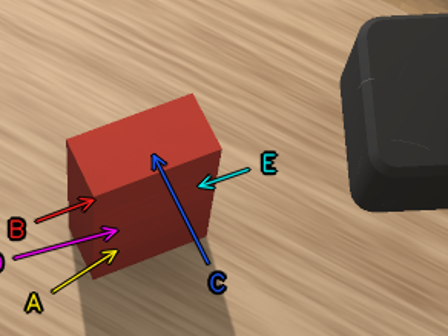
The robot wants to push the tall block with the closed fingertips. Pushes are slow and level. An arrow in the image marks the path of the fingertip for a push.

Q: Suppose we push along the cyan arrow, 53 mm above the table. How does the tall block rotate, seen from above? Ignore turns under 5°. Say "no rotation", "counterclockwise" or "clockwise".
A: clockwise
